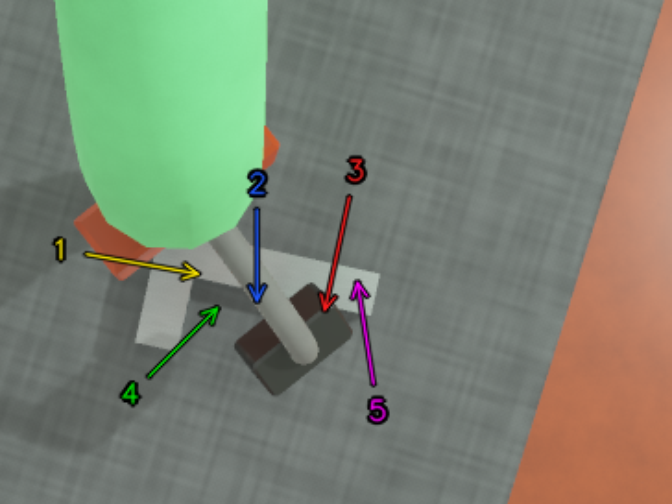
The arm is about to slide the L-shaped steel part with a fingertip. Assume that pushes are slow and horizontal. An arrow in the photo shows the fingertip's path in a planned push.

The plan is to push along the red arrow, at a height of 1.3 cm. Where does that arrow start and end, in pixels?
From [349, 196] to [324, 309]

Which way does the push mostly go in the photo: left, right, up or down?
down

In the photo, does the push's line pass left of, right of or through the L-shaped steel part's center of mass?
Right of it

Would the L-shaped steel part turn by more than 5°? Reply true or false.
true
